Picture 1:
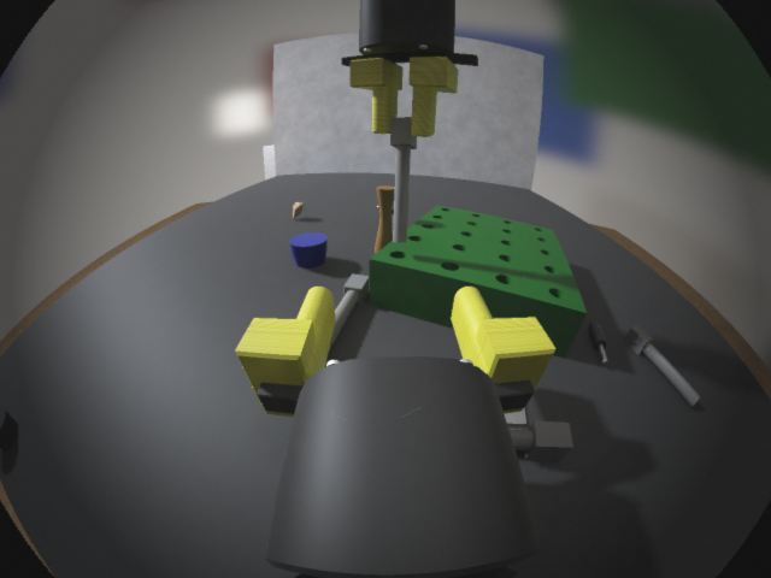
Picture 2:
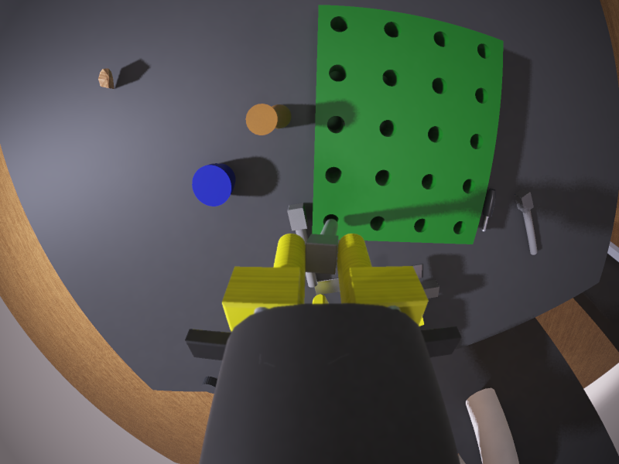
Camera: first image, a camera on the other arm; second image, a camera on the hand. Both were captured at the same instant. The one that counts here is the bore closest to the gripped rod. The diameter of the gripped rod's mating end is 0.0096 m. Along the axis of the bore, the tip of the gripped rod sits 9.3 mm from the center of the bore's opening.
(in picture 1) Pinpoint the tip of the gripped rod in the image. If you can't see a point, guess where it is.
(399, 241)

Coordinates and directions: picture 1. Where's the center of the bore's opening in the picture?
(398, 254)

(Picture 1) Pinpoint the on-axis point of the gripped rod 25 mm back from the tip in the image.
(401, 204)

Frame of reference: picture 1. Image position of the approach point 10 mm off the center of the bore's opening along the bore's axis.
(399, 241)

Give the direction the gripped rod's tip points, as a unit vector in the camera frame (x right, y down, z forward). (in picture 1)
[-0.04, 0.96, 0.28]

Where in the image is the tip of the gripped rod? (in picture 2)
(331, 225)

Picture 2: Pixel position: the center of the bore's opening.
(331, 221)

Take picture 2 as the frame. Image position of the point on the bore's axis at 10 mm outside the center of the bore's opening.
(331, 227)

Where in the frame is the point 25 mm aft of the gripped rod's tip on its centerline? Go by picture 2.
(329, 232)

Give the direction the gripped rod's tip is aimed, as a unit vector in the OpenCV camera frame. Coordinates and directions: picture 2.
[0.12, -0.21, 0.97]

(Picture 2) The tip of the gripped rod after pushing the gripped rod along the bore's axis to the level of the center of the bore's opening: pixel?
(331, 220)

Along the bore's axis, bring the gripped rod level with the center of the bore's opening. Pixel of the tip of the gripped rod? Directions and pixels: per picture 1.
(398, 254)

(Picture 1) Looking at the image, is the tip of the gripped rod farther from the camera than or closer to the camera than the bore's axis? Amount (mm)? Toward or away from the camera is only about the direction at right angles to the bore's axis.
0.9 mm farther

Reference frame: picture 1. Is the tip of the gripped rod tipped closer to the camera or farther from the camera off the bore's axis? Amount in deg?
15° closer

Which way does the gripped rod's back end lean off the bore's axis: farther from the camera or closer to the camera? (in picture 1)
Farther
